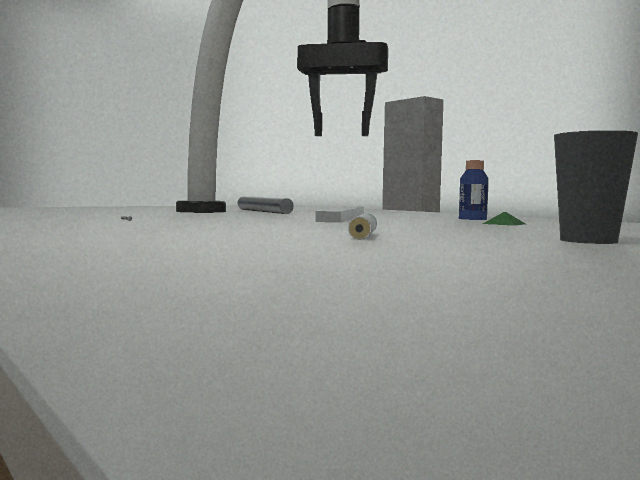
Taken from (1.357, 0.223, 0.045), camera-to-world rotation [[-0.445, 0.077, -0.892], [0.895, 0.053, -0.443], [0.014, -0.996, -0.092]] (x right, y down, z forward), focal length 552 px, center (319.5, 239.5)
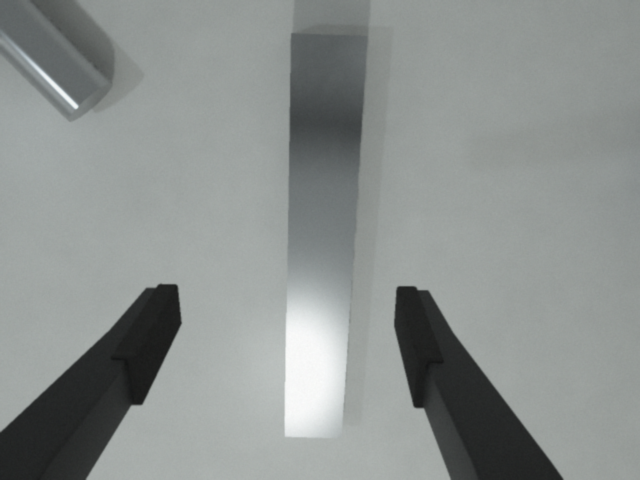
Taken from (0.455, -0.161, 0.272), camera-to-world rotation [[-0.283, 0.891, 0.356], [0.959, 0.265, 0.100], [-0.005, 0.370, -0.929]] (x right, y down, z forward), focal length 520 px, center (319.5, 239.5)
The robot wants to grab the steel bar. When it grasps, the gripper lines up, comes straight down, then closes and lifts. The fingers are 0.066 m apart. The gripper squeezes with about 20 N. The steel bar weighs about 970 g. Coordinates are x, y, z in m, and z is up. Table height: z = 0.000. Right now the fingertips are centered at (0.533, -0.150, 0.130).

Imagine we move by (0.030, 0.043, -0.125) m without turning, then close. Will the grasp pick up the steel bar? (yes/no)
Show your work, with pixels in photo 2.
Open fingertips: (303, 261) and (421, 262)
Their height above the table: 0.005 m
Way in: a finger hits the steel bar at (291, 257).
Answer: no

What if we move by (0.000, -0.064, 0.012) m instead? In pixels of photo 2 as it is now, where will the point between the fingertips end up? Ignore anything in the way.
(59, 267)

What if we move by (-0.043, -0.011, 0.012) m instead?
(288, 174)

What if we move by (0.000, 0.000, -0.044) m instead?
(294, 250)

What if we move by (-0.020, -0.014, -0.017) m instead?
(266, 216)

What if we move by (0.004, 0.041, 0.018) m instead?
(416, 384)

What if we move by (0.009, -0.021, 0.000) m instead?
(215, 314)

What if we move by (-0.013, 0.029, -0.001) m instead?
(390, 290)

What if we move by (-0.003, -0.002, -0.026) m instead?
(290, 260)
